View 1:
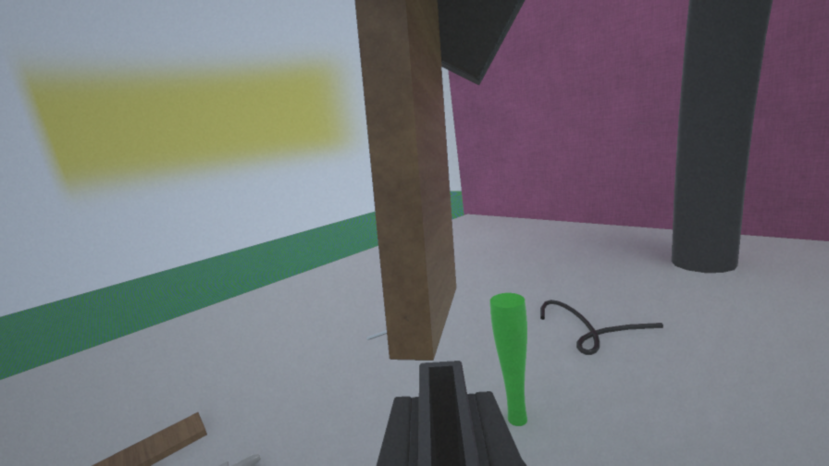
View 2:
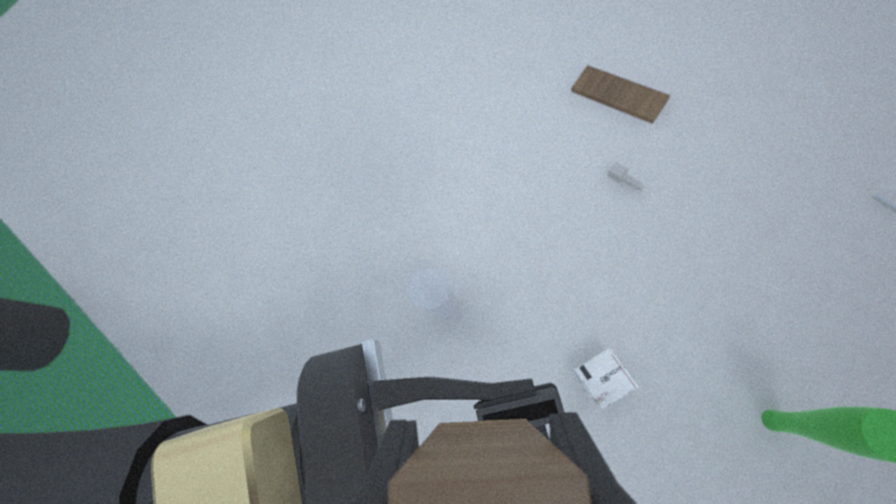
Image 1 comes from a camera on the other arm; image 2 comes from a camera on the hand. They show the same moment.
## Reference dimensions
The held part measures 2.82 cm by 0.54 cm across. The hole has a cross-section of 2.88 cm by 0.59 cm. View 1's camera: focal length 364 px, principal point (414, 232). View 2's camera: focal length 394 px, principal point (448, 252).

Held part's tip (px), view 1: (430, 316)
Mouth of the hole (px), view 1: (444, 409)
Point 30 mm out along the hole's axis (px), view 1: (433, 272)
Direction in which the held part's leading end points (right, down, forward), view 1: [0.08, 0.99, 0.14]
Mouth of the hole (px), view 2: (520, 414)
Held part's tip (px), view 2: (482, 429)
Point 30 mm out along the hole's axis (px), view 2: (518, 426)
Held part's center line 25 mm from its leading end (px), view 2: (483, 442)
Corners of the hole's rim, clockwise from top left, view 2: (482, 415), (554, 398), (559, 414), (486, 431)
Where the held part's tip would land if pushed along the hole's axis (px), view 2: (490, 419)
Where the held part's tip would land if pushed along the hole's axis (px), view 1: (442, 457)
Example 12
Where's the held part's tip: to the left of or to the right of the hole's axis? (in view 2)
Left
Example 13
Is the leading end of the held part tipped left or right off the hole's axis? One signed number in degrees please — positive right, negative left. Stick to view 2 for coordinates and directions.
-7
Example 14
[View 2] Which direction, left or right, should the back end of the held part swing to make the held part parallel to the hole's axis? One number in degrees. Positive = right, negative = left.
-7
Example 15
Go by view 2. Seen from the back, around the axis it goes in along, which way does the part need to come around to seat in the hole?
Counterclockwise
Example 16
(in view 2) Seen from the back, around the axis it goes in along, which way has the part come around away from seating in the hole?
Clockwise
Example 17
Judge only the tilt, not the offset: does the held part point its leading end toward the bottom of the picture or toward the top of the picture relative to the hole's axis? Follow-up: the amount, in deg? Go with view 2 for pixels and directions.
Down, 1°
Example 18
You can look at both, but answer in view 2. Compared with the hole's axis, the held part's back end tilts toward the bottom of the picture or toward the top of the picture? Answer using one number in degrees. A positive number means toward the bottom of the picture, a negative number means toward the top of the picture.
-1
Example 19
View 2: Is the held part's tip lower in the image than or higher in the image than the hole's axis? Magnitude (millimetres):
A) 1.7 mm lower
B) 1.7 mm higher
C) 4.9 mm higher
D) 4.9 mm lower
A
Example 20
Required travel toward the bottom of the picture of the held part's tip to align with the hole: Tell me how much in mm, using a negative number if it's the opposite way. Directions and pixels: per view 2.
-1.7
